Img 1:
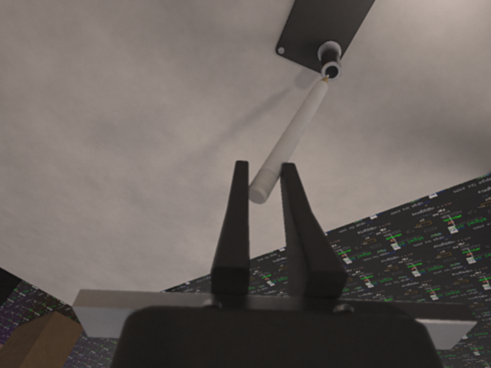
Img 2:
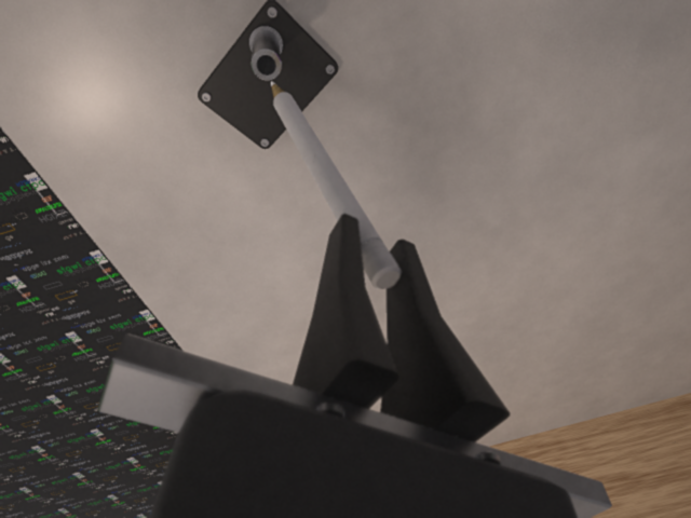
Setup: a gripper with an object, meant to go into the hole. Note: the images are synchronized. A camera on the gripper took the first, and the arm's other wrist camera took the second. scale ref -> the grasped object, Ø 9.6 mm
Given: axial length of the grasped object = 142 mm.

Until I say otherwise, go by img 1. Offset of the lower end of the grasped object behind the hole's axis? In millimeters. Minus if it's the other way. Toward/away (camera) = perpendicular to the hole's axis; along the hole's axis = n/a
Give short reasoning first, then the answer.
Img 1: leading end at [327, 75], hole at [331, 72]
Img 2: leading end at [271, 82], hole at [266, 65]
Let g be the gap along the axis, d the offset away from img 1's camera, and s the offset to the right in img 1
s ≈ -2.9 mm
In img 1 it looks 1.7 mm out along the axis: 0.37 g + 0.93 d + 0.01 s = 1.7
In img 2 it looks 7.7 mm out along the axis: 0.27 g - 0.96 d - 0.06 s = 7.7
Solving: g = 14.3 mm, d = -3.8 mm
Answer: -3.8
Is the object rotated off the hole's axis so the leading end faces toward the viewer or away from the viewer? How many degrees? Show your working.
Leading end at [327, 75]
50 mm back along its center line: [310, 104]
If it were straight, that would be at [330, 107]
The difference has a component of 5.5 px toward the viewer
At about 1.47 px/mm, that's 5.5 / 1.47 = 3.7 mm
Its rear end leans asin(3.7 / 50) = 4° that way, so its leading end points away from the viewer
Answer: 4° away
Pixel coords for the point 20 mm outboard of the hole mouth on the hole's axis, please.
[332, 82]
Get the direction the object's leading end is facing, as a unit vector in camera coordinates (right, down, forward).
[0.40, -0.60, 0.70]
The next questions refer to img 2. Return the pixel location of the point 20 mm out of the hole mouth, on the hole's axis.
[266, 77]
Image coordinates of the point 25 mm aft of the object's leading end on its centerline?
[284, 104]
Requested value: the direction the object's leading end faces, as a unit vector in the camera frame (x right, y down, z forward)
[-0.35, -0.68, 0.65]
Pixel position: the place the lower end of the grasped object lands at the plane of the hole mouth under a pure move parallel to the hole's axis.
[271, 73]
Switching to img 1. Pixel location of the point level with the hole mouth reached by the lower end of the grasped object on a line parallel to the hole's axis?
[327, 68]
